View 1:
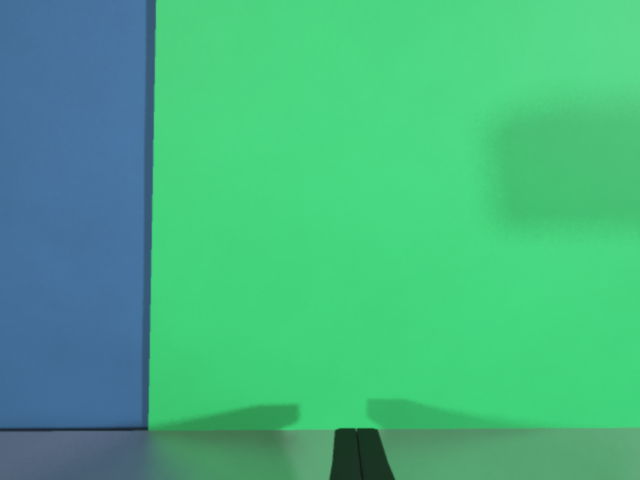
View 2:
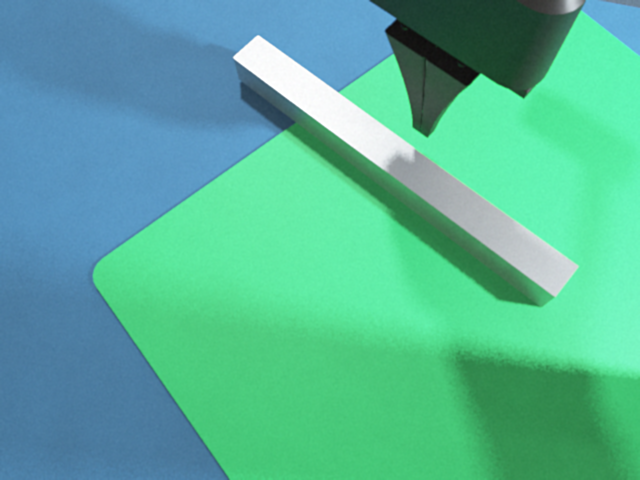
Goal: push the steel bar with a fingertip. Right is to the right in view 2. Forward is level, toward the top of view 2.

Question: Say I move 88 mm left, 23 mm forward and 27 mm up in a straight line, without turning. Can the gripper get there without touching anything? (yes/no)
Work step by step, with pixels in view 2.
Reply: Path of the gripper's tip: [423, 130] to [280, 75]
Height above the table: 18 mm to 45 mm
Nothing is in the way.
Answer: yes
